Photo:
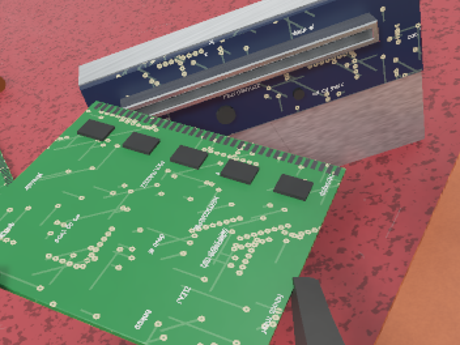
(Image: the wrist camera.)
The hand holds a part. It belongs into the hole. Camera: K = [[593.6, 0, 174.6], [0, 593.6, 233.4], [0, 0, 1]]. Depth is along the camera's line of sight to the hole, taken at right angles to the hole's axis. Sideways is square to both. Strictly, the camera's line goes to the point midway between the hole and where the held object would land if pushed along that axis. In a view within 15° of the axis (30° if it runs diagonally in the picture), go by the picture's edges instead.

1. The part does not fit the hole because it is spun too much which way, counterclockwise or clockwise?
clockwise

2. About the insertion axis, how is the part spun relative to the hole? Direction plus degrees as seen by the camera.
CW 18°

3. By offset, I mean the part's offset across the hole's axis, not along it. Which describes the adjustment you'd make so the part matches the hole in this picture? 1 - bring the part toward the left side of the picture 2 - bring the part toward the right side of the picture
2

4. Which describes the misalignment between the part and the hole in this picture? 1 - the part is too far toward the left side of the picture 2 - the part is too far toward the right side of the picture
1

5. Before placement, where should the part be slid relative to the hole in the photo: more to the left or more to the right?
It should be slid more to the right.

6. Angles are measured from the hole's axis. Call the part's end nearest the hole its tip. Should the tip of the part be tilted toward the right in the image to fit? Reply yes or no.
no

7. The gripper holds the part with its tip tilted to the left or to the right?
The tip is tilted to the right.
